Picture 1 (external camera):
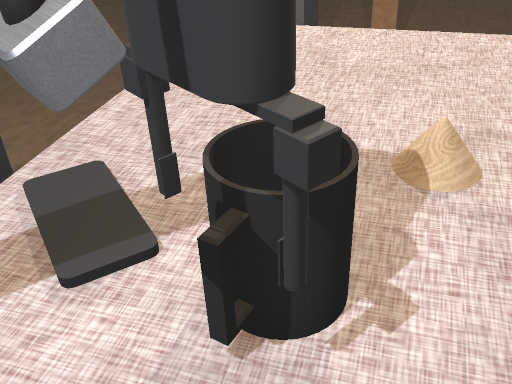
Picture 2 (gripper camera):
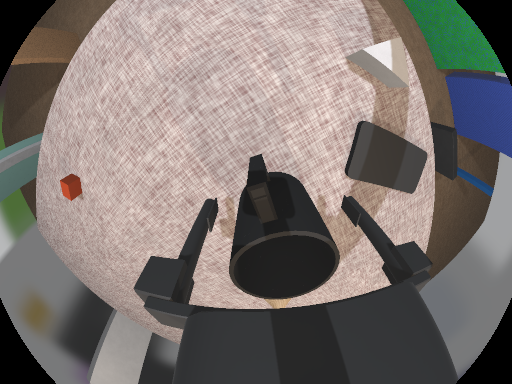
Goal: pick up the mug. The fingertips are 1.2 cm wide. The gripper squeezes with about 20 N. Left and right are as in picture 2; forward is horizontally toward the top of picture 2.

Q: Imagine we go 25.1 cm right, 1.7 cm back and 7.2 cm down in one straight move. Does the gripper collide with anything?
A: Yes
